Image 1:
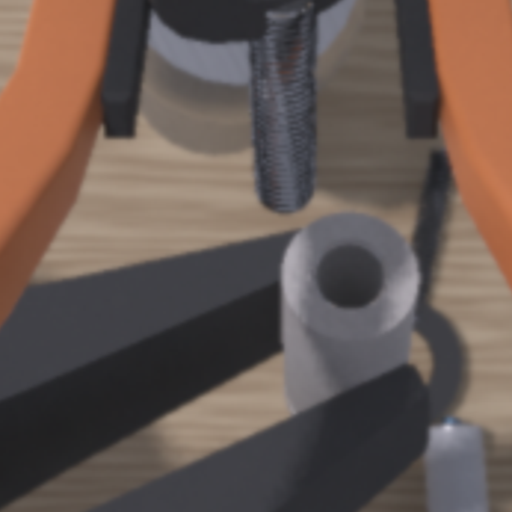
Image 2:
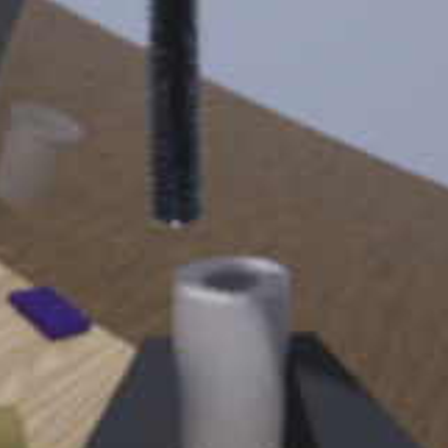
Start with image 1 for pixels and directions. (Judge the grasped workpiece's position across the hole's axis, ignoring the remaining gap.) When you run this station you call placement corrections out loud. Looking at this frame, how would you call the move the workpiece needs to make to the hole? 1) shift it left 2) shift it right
2
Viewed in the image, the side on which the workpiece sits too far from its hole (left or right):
Left
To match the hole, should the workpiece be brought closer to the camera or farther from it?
Closer
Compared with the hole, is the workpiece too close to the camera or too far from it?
Too far
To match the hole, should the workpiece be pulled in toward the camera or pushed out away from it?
Pulled in
